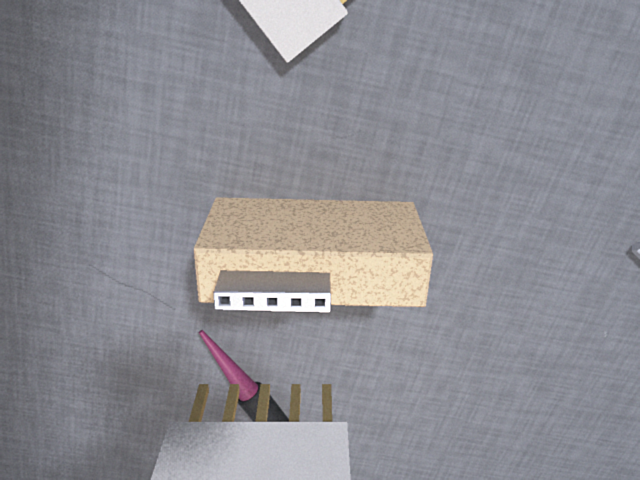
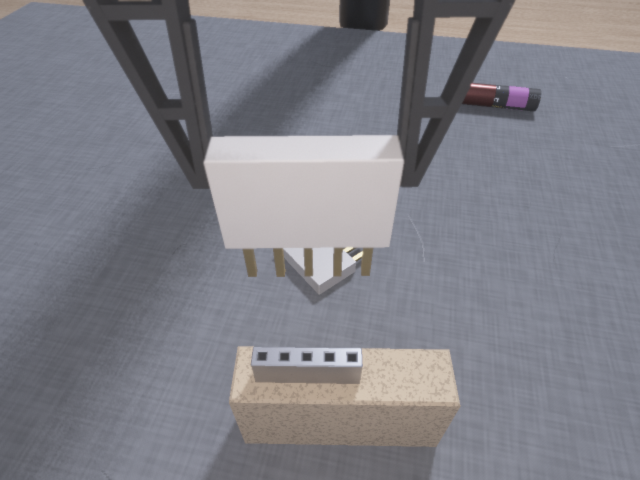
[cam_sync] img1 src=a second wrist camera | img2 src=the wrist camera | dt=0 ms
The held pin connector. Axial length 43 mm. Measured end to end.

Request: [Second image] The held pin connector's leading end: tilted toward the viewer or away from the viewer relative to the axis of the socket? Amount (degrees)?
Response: 0°
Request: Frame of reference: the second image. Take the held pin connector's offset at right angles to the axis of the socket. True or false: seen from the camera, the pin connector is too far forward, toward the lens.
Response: False
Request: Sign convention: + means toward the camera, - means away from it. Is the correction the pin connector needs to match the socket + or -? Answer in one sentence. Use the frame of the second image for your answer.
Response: The correction is +.
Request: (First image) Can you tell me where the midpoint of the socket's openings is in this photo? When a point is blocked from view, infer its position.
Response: (272, 302)
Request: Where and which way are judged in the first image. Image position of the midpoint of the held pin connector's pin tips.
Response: (265, 387)
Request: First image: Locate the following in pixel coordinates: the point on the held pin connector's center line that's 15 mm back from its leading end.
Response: (259, 432)
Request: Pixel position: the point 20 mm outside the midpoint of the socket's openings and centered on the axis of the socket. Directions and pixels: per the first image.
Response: (267, 339)
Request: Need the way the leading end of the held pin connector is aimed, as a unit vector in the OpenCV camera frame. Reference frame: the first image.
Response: [0.00, -0.46, 0.89]
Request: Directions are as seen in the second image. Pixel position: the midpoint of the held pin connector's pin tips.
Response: (309, 273)
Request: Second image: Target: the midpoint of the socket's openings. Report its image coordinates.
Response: (306, 356)
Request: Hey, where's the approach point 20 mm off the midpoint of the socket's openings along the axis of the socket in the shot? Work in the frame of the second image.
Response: (305, 326)
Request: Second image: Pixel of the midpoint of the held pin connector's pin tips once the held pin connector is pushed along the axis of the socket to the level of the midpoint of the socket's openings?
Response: (311, 348)
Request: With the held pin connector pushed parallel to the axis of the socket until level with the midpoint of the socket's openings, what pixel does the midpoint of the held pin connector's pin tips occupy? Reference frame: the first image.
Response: (277, 294)
